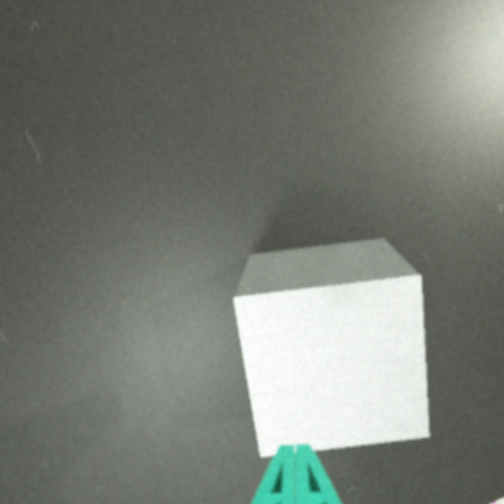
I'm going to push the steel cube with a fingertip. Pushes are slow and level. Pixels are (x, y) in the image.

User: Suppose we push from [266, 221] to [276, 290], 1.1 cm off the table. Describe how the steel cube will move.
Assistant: It slides, and turns counterclockwise by about 10° (seen from above).
